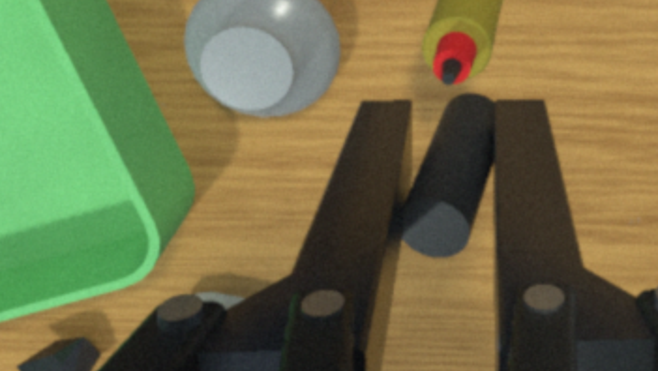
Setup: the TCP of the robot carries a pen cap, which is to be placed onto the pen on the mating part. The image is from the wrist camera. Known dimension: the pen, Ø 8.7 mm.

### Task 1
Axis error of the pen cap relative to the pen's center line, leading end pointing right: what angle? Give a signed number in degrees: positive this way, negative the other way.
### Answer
+5
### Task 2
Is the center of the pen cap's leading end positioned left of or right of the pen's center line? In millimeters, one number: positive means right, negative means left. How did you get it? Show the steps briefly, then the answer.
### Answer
Leading end at (474, 118), pen at (448, 79)
Gap along the axis ≈ 14.1 mm
Pushed straight on, it lands at (482, 81)
Its miss has a component of 33.5 px right
Scale that way ≈ 5.02 px/mm
Offset = 33.5 / 5.02 = 6.7 mm
Final answer: +6.7
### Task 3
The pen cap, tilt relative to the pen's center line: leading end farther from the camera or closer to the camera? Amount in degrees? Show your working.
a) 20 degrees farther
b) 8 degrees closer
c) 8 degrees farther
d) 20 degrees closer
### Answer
If it were straight, the pen cap would be seen about 31° from end-on
It's seen about 39° from end-on
Its rear end leans 39 - 31 = 8° farther from the camera, so its leading end points closer to the camera
Final answer: b
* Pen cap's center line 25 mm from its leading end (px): (439, 213)
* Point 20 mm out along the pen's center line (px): (433, 133)
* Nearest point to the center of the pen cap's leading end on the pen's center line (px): (437, 116)
